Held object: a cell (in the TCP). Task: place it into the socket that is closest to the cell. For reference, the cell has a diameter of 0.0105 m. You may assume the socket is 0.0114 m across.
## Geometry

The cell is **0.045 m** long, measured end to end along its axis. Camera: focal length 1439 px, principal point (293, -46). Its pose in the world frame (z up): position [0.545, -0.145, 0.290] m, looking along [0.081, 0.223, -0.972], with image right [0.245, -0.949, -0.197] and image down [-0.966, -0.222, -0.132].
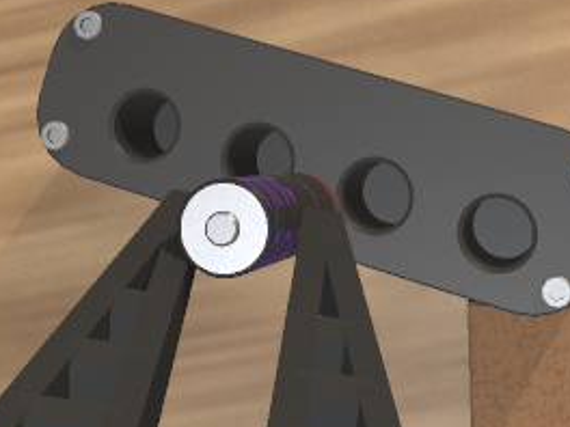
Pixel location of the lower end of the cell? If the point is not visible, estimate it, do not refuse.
(302, 211)

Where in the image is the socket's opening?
(374, 196)

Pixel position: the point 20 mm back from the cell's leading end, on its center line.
(271, 217)

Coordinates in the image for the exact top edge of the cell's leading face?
(302, 173)

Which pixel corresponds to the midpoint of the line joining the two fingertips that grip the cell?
(254, 217)

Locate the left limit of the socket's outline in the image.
(340, 195)

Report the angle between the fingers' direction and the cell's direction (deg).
32

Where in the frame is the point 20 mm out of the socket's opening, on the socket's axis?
(356, 200)

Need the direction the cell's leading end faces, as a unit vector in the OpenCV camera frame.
[0.20, 0.13, 0.97]

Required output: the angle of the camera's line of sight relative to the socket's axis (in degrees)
8

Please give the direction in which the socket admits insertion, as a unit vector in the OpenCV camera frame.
[0.20, 0.13, 0.97]

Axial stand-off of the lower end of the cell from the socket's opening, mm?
Hard to tell from nearly end-on: roughly 26 to 51 mm. A look from the side would help.

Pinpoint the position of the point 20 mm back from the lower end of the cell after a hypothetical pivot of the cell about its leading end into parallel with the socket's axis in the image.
(271, 217)

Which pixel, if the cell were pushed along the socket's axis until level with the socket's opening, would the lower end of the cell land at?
(354, 199)

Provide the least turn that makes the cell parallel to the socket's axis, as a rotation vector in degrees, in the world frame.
[0, 0, 0]

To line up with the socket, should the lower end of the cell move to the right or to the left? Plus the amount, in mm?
3 mm right

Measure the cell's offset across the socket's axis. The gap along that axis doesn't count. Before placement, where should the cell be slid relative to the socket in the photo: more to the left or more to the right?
It should be slid more to the right.

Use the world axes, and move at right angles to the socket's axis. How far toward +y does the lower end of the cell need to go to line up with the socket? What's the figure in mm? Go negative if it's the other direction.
-3

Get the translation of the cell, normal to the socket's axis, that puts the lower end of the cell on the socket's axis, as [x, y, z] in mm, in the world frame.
[1.5, -3.2, 0.0]

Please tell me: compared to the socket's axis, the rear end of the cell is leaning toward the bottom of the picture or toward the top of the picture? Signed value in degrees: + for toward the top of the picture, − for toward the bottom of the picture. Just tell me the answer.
0

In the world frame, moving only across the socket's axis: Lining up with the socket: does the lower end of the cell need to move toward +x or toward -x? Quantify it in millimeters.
1 mm +x

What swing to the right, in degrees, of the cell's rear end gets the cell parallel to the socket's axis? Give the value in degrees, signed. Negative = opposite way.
0

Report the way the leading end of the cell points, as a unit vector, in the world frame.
[0.00, 0.00, -1.00]

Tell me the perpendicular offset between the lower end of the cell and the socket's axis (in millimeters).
3
